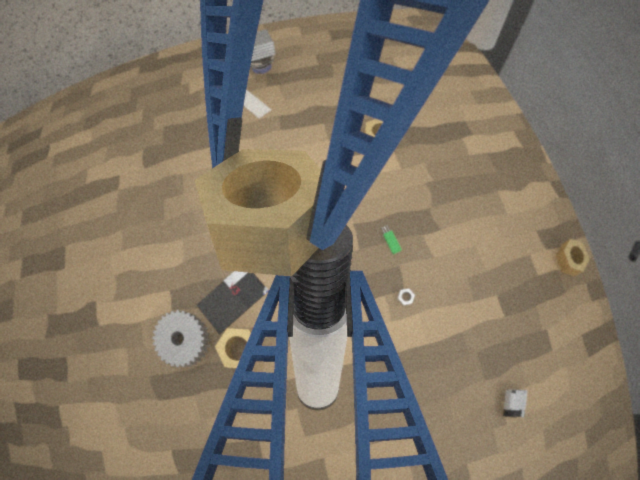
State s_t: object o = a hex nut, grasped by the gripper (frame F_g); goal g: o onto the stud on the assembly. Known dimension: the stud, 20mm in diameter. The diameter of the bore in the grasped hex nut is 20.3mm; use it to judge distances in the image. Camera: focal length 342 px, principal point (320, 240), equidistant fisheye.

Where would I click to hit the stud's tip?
(319, 236)
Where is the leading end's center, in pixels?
(267, 230)
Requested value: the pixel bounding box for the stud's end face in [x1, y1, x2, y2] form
[287, 214, 351, 260]
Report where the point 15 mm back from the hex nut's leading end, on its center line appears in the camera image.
(262, 188)
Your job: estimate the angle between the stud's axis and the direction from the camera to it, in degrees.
44.6°
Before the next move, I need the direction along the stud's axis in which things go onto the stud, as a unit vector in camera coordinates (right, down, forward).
[-0.01, 0.69, 0.72]
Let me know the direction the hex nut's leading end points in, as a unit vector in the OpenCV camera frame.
[-0.01, 0.69, 0.72]
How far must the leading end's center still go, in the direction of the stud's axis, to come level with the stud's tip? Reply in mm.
0.8 mm
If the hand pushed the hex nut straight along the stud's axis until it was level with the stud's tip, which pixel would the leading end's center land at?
(267, 232)
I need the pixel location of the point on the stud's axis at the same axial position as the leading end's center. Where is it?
(319, 234)
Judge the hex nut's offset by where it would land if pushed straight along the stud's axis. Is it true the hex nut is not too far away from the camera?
No
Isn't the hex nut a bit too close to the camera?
No
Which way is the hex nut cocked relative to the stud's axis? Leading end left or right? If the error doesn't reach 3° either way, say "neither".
neither
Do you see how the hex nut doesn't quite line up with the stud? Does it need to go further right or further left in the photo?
It needs to go further right.
